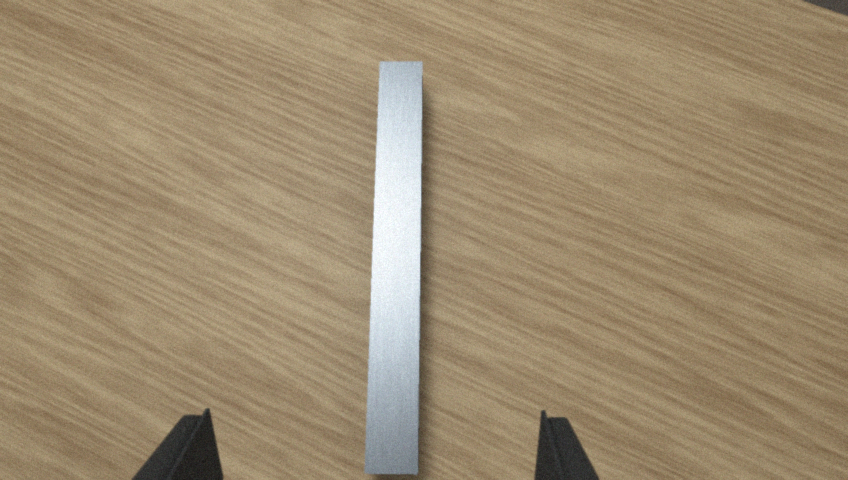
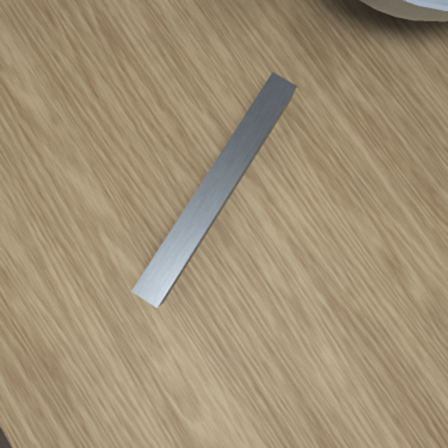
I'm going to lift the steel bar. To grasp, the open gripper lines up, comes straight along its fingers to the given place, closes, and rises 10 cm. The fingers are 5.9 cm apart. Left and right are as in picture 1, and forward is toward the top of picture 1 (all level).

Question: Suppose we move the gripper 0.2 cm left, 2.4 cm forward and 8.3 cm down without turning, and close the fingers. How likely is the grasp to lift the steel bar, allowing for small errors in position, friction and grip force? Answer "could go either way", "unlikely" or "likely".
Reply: unlikely

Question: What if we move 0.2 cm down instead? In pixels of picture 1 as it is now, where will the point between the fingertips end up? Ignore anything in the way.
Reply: (377, 444)

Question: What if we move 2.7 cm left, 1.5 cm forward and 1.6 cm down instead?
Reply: (263, 367)

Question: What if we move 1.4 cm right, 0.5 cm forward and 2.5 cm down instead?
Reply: (448, 412)

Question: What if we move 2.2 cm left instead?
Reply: (255, 444)

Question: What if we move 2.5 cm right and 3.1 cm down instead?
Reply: (494, 435)
